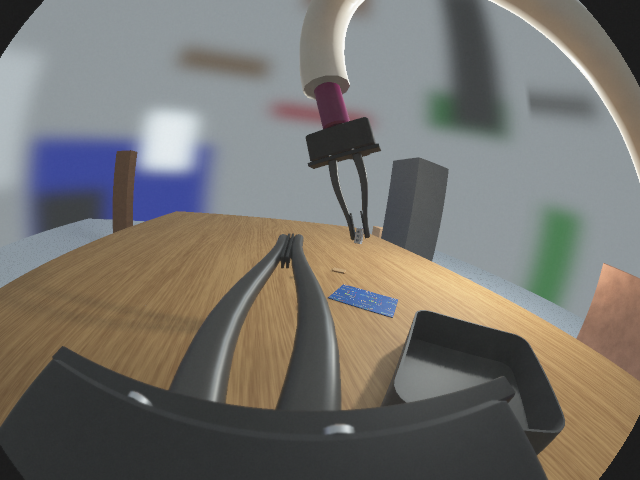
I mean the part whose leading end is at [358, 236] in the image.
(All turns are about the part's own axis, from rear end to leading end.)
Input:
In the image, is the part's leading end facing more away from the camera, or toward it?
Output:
toward
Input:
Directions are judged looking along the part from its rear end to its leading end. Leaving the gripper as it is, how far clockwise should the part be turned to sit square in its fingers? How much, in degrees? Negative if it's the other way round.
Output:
21
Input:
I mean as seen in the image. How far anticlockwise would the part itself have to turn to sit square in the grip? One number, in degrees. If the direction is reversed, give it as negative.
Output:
21
